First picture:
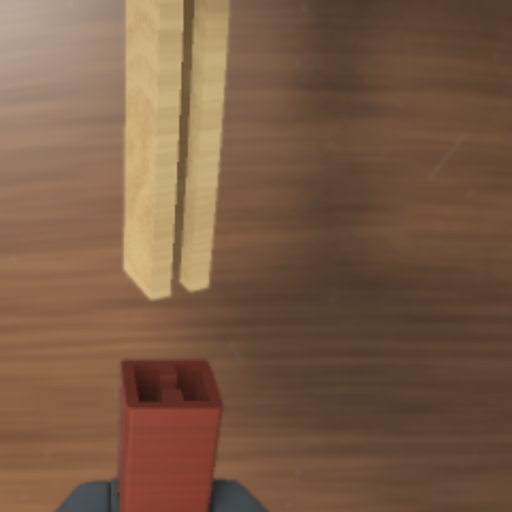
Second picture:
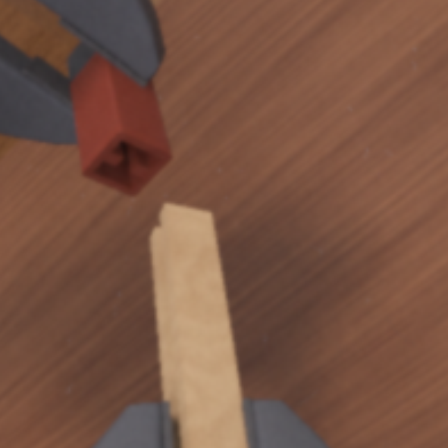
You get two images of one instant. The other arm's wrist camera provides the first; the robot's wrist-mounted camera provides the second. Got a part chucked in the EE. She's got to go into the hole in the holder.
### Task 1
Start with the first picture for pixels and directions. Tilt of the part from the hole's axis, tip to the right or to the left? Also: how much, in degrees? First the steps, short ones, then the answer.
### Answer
Tip at (165, 278)
30 mm back along its center line: (174, 70)
If it were straight, that would be at (175, 64)
The difference has a component of 0.4 px to the left
At about 8.18 px/mm, that's 0.4 / 8.18 = 0.0 mm
Its rear end leans asin(0.0 / 30) = 0° that way
So: 0°

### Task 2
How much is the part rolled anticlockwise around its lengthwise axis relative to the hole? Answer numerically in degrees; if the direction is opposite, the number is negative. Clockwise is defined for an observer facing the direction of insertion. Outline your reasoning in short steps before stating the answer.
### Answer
Across its tip, its midline runs from (136, 284) to (192, 272)
Matched to the hole, that would run from (133, 278) to (196, 277)
So it's rolled about 20° anticlockwise
So: 20

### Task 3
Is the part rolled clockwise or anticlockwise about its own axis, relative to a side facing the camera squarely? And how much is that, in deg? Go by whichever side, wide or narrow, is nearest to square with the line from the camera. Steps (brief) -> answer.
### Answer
Across its tip, its midline runs from (136, 284) to (192, 272)
Square to the camera, that would run from (133, 276) to (196, 280)
So it's rolled about 28° anticlockwise
So: Anticlockwise, 28°

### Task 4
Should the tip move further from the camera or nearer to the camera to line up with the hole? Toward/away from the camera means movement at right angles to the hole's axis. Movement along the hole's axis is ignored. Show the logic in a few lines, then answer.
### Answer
The first picture: tip at (165, 278), hole at (170, 382)
The second picture: tip at (180, 225), hole at (127, 165)
Let g be the gap along the axis, d the offset away from the first picture's camera, and s the offset to the right in the first picture
s ≈ -1.6 mm
In the first picture it looks 14.6 mm out along the axis: 0.85 g + 0.52 d + 0.01 s = 14.6
In the second picture it looks 7.5 mm across the axis (right is positive): 0.6 d - 0.8 s = 7.5
Solving: g = 10.9 mm, d = 10.4 mm
So: Nearer

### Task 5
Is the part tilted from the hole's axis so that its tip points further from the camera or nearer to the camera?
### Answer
Further
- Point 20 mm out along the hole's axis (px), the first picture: (180, 244)
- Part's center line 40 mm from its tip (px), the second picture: (201, 402)
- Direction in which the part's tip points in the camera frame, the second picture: [-0.03, -0.80, 0.60]
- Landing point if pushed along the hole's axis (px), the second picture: (170, 185)
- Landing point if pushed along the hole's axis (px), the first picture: (161, 345)

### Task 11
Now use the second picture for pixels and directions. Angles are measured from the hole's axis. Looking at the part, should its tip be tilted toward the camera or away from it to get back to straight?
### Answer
toward

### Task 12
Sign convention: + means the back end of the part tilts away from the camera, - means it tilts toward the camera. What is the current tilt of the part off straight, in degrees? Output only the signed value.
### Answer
-6
